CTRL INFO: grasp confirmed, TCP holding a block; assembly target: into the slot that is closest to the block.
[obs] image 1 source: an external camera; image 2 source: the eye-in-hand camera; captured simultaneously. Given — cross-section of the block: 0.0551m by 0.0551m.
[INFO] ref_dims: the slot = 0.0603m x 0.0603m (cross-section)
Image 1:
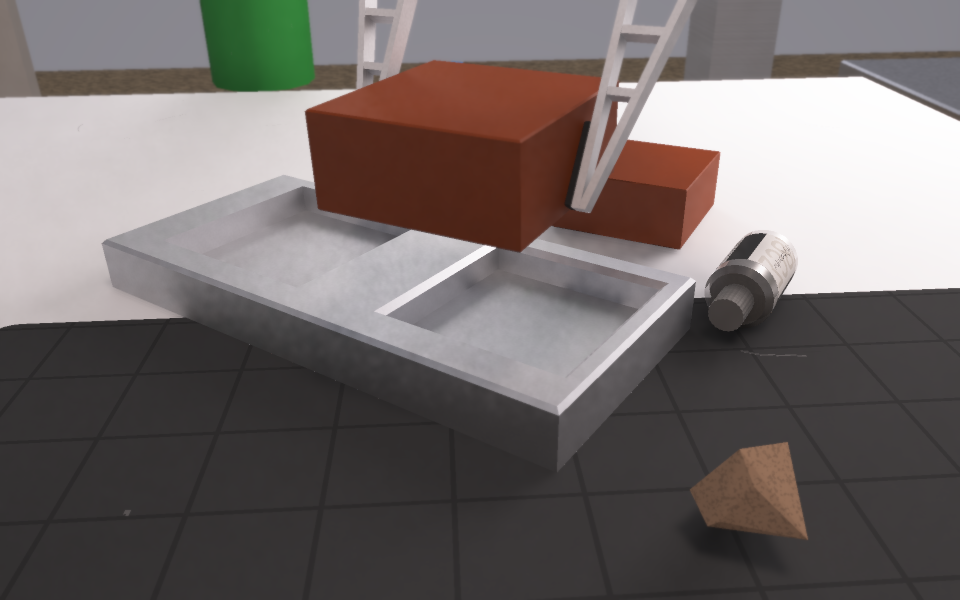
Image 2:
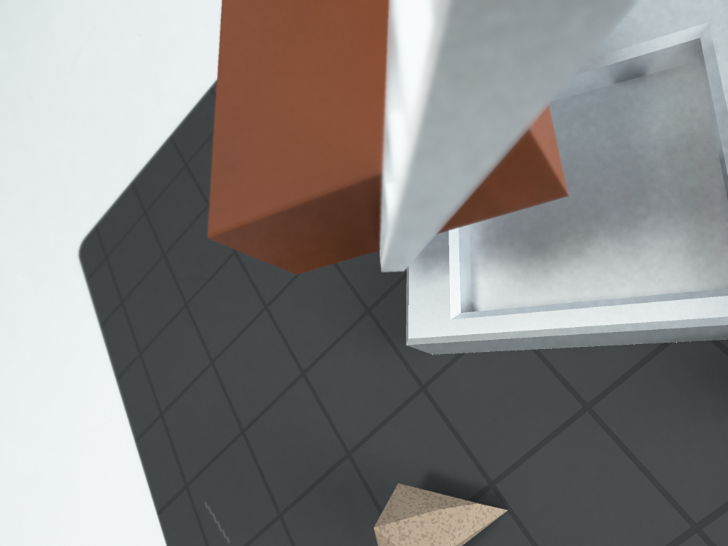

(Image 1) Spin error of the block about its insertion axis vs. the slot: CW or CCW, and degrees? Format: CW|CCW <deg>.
CCW 6

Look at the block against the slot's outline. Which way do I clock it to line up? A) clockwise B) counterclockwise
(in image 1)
A

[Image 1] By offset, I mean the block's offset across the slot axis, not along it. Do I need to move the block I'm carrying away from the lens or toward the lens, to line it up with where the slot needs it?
I need to move it away from the lens.

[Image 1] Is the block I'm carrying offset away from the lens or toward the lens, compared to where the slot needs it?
It's offset toward the lens.

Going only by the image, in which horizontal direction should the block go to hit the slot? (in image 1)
Rightward

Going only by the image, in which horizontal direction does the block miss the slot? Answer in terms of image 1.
Leftward

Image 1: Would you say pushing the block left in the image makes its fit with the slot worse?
Yes
